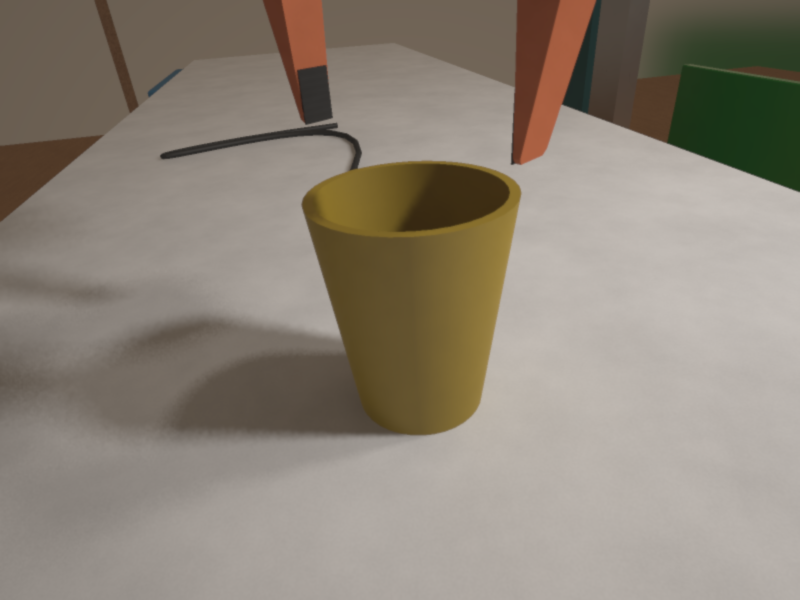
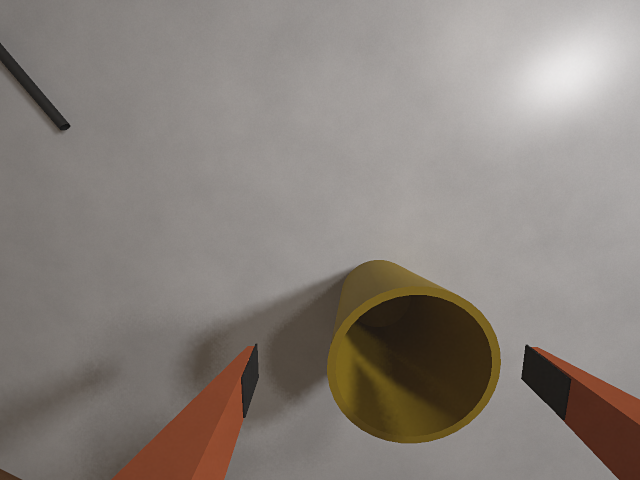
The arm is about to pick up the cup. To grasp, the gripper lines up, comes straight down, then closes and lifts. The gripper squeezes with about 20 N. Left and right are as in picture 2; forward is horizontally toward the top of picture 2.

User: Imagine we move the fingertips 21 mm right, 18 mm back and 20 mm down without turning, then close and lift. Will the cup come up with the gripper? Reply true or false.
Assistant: true

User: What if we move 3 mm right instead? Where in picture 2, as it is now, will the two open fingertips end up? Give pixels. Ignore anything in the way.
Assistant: (268, 360) and (532, 361)

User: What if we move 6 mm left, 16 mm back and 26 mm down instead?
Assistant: (258, 359) and (467, 359)

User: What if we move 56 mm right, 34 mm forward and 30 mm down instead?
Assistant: (398, 251) and (619, 251)

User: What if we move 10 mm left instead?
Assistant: (231, 360) and (495, 361)

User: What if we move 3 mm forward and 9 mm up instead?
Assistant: (252, 368) and (542, 369)

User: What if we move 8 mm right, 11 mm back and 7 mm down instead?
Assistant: (282, 375) and (528, 377)
